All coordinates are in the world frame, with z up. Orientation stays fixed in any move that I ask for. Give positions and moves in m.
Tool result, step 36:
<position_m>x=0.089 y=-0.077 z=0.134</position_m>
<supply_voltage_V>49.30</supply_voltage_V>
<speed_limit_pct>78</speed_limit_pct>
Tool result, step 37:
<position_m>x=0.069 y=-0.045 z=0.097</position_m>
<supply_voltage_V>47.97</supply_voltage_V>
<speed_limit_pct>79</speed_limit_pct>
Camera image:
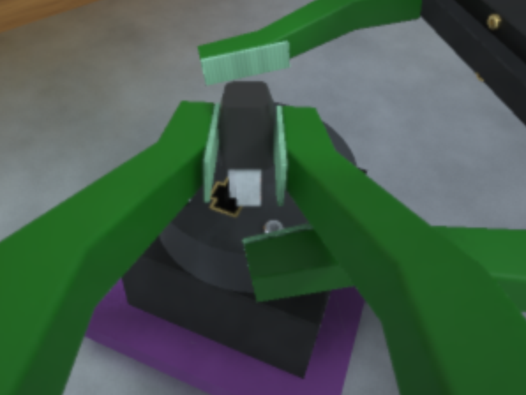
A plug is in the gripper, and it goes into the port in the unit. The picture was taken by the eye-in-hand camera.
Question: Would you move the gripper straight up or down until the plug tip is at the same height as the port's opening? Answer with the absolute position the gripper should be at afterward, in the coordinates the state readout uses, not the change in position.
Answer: x=0.069 y=-0.045 z=0.091
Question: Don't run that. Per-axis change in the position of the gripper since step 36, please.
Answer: x=-0.020 y=0.032 z=-0.037
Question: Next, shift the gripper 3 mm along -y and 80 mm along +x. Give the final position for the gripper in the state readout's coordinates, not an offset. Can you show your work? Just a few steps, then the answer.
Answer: Now at x=0.069 y=-0.045 z=0.097
Move by x=0.080 y=-0.003 z=0.000
x: 0.069 + 0.080 = 0.149
y: -0.045 - 0.003 = -0.048
z: 0.097 + 0.000 = 0.097
=> x=0.149 y=-0.048 z=0.097
